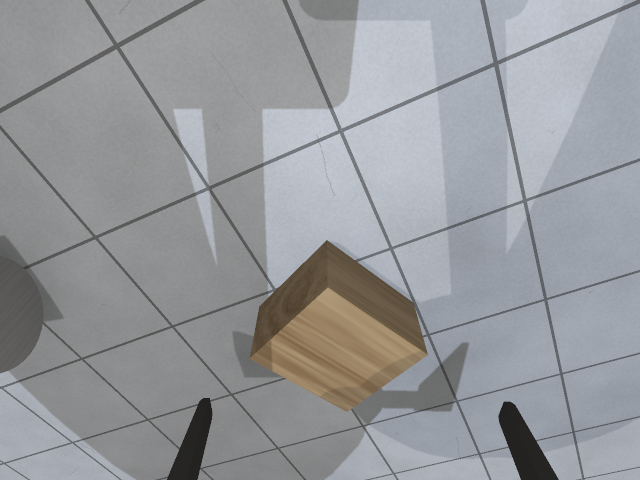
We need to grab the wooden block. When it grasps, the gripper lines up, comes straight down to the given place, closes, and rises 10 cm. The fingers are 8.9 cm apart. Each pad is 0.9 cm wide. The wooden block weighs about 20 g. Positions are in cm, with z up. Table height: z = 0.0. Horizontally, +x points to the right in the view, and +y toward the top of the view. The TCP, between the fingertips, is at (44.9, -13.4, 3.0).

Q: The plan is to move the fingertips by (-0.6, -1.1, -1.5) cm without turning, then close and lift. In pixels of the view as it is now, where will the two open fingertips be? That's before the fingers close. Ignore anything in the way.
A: (208, 388) and (461, 391)

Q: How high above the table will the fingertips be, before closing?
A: 1.5 cm

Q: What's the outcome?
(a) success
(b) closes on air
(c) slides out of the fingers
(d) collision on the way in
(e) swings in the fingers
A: c

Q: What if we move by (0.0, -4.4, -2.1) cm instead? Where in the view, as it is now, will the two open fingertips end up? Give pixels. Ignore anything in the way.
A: (237, 430) and (457, 432)
